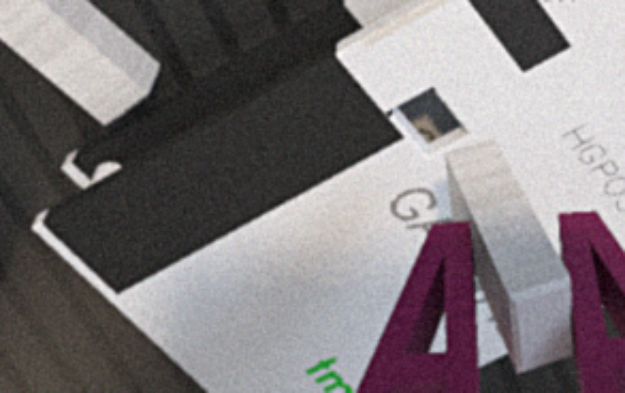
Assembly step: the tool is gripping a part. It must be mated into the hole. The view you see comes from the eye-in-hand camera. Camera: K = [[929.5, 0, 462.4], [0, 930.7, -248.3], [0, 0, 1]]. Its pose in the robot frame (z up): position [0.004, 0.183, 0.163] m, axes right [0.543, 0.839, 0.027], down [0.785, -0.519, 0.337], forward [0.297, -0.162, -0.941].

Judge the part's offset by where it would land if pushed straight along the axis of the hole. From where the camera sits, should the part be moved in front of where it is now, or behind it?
behind
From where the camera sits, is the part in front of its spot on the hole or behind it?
in front
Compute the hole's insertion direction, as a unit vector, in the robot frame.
[0.00, 0.00, -1.00]
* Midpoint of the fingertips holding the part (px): (515, 239)
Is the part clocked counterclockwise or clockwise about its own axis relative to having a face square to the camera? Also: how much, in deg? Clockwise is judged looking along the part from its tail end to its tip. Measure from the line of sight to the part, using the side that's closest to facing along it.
Clockwise, 17°
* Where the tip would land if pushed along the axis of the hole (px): (468, 100)
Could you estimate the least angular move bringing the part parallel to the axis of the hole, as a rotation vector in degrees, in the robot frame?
[18, 1, 0]
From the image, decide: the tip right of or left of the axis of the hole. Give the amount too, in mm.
Right, 5.5 mm
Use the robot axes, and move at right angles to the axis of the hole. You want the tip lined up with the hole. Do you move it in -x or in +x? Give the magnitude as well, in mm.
+x, 0.5 mm
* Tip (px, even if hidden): (471, 175)
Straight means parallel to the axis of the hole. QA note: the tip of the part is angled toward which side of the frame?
Left
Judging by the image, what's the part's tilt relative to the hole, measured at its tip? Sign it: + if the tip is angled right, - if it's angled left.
-14°
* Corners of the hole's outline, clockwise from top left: (389, 113), (431, 89), (469, 136), (427, 158)
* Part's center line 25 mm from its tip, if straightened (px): (480, 364)
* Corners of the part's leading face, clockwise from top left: (448, 152), (488, 141), (494, 197), (454, 208)
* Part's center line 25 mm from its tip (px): (541, 320)
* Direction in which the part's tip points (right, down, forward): [-0.27, -0.16, 0.95]
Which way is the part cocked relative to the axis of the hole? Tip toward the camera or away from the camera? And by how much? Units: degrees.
Away, 10°
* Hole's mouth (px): (429, 124)
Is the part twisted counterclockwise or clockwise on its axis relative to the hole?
Clockwise
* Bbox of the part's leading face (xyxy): [448, 141, 494, 208]
